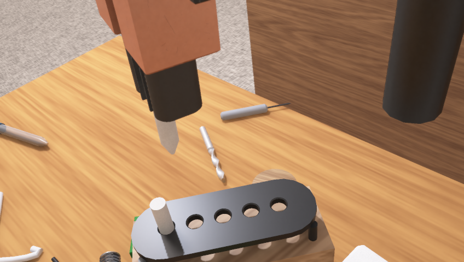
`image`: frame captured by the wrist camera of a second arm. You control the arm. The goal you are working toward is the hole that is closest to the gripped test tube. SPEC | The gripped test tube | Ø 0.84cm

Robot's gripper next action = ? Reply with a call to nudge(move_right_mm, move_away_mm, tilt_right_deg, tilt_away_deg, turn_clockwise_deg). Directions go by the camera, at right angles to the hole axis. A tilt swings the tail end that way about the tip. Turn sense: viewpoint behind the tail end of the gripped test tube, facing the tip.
nudge(1.0, 2.4, -3, -1, 0)
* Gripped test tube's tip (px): [172, 152]
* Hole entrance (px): [194, 221]
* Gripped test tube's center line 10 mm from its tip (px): [168, 136]
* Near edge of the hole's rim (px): [196, 227]
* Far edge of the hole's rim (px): [192, 215]
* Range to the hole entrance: 23.4 cm
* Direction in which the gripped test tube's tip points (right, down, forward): [0.07, 0.77, 0.64]
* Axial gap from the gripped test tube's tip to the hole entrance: 0.0562 m
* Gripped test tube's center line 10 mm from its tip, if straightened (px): [167, 137]
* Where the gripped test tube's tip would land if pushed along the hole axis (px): [194, 225]
